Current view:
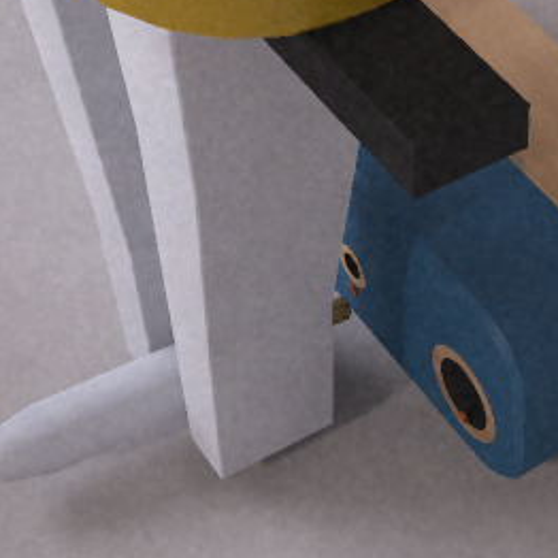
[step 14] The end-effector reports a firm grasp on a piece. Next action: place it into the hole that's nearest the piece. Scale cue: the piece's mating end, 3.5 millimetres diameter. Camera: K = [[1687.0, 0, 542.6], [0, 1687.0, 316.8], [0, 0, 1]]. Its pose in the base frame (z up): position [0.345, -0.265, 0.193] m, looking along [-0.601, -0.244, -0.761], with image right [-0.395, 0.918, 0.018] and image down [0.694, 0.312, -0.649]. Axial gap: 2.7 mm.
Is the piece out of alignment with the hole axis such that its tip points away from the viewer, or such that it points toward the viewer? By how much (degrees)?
toward, 3°

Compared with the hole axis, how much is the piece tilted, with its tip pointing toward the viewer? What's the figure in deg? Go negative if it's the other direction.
3

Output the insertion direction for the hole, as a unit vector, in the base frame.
[-0.86, 0.51, 0.00]

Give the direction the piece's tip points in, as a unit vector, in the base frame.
[-0.82, 0.58, 0.01]

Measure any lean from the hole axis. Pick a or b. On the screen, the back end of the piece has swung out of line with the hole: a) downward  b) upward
b

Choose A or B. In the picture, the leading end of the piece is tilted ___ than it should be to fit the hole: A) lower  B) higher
A

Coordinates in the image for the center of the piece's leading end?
x=347, y=306

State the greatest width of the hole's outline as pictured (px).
30 px

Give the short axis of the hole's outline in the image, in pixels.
9 px

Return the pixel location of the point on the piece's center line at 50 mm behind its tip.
x=10, y=453

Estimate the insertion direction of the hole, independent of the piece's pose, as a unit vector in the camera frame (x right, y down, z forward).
[0.81, -0.44, 0.39]

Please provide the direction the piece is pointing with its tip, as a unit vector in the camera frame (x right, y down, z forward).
[0.85, -0.39, 0.34]

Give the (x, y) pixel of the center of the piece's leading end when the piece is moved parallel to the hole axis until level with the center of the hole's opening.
x=363, y=297
